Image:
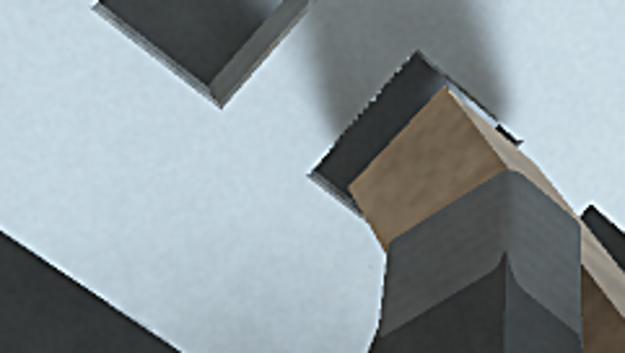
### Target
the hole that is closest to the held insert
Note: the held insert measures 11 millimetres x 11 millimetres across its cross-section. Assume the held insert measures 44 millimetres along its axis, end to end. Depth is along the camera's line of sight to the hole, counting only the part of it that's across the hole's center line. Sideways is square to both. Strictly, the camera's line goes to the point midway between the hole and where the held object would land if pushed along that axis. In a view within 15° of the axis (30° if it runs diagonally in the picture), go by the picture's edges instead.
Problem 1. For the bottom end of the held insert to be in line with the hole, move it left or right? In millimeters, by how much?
0.5 mm left
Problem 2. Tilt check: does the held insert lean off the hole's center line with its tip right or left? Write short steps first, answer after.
Tip at (443, 175)
10 mm back along its center line: (481, 230)
If it were straight, that would be at (491, 224)
The difference has a component of 11.6 px left
At about 13.42 px/mm, that's 11.6 / 13.42 = 0.9 mm
Its back end leans asin(0.9 / 10) = 5° that way, so its tip points right
=> Right
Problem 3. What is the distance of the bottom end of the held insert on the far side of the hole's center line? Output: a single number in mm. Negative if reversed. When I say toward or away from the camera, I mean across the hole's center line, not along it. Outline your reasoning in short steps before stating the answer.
Tip at (443, 175), hole at (417, 157)
Gap along the axis ≈ 2.2 mm
Pushed straight in, it lands at (433, 165)
Its miss has a component of 17.4 px away from the camera
Scale that way ≈ 10.67 px/mm
Offset = 17.4 / 10.67 = 1.6 mm
=> 1.6
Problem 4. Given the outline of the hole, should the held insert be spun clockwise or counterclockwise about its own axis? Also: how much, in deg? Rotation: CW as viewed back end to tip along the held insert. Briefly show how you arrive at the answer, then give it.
Across its tip, its midline runs from (396, 226) to (491, 125)
Matched to the hole, that would run from (396, 226) to (491, 125)
So it's rolled about 0°
=> 0 deg
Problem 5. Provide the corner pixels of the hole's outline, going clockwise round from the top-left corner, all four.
(416, 53), (518, 141), (418, 258), (310, 174)
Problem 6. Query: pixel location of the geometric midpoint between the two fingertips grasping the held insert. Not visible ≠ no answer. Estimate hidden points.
(575, 308)
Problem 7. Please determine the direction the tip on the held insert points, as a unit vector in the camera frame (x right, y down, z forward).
[-0.34, -0.31, 0.89]
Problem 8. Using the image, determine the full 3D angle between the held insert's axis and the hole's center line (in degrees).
5
